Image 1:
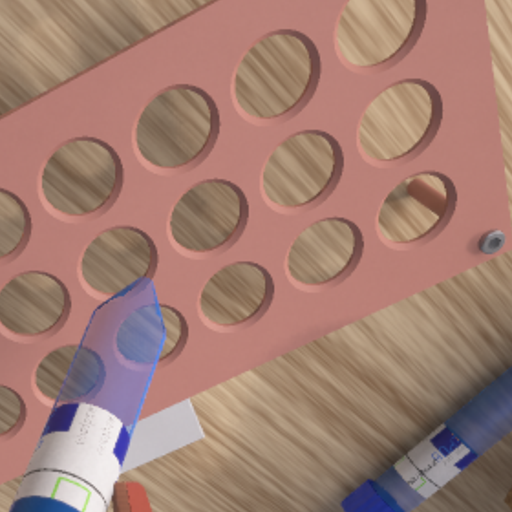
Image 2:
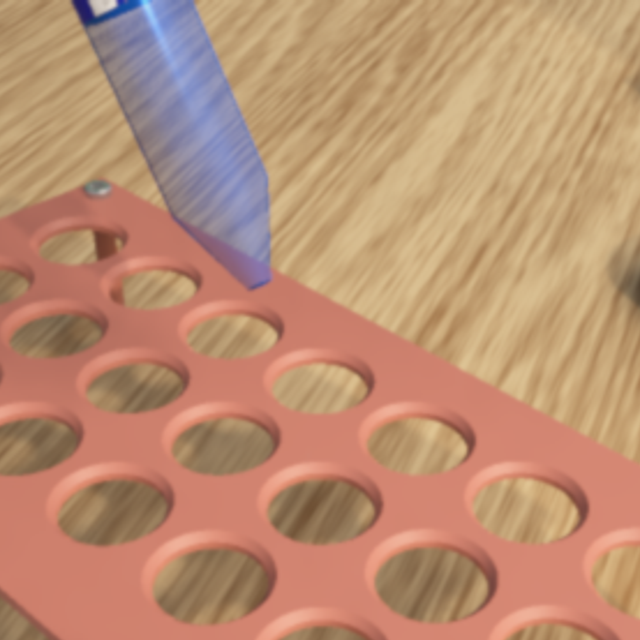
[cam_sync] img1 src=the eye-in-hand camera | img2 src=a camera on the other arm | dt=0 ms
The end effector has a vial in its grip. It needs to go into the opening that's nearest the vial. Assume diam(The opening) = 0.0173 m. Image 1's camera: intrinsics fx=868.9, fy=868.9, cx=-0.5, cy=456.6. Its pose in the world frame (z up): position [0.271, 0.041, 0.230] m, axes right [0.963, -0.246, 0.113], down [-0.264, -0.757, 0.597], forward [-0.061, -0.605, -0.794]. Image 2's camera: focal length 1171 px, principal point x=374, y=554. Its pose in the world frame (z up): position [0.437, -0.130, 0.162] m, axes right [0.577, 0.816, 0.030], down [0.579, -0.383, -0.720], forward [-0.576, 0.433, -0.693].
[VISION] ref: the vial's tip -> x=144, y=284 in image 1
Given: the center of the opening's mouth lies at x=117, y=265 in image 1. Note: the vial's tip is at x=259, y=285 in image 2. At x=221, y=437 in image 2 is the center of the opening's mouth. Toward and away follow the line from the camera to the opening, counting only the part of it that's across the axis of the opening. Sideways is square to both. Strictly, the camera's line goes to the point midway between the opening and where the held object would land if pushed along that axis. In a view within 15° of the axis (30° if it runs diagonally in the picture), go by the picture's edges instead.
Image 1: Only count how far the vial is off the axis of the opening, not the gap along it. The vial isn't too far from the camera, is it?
No, it isn't.
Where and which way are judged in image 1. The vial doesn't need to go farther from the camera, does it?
Yes, it does.
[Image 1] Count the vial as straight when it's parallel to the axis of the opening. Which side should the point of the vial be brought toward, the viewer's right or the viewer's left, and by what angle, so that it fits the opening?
The viewer's left, 30.9°
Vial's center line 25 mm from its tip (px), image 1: x=113, y=366
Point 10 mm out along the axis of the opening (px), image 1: x=127, y=283
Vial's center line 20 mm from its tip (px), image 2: x=203, y=159
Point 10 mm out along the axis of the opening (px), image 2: x=218, y=388
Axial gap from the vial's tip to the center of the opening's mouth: 27.1 mm
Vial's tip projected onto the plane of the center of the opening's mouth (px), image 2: x=265, y=424
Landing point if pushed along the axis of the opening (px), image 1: x=116, y=233
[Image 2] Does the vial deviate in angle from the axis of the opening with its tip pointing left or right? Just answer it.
Right
